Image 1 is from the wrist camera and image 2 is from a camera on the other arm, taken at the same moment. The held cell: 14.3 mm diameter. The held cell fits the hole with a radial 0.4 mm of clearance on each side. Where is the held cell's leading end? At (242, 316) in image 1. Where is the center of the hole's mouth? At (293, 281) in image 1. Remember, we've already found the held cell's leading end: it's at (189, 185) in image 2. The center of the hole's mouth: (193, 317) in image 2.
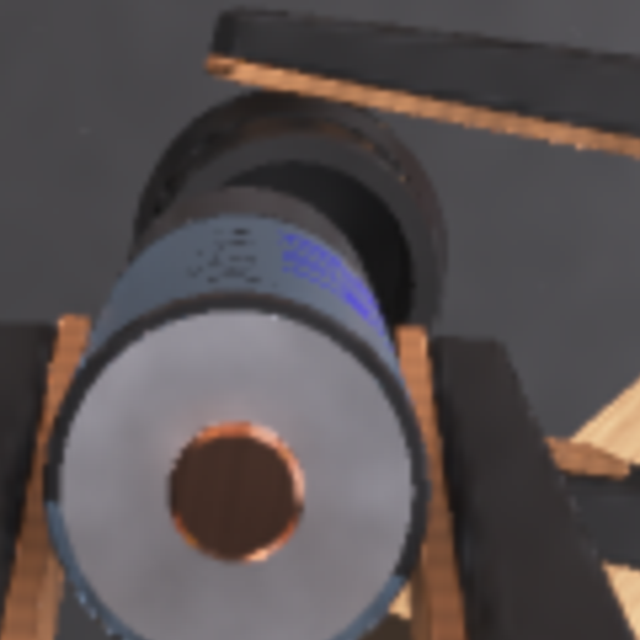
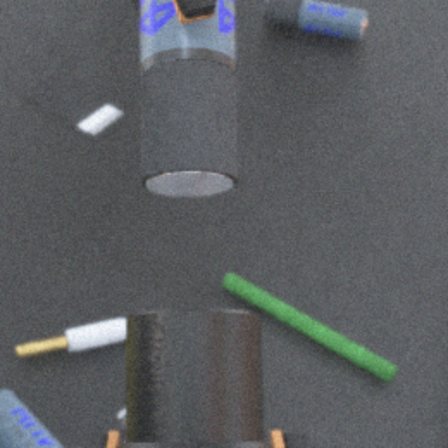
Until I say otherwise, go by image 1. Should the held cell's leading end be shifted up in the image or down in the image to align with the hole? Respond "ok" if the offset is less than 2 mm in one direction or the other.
ok
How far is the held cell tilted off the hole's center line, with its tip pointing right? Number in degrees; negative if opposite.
0
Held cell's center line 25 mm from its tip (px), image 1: (240, 384)
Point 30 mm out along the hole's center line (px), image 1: (303, 347)
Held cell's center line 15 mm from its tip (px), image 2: (188, 88)
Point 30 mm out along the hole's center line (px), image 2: (190, 112)
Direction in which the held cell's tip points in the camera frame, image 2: [0.01, 0.98, -0.18]
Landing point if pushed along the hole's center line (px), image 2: (191, 319)
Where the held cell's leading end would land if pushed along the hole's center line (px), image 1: (243, 276)
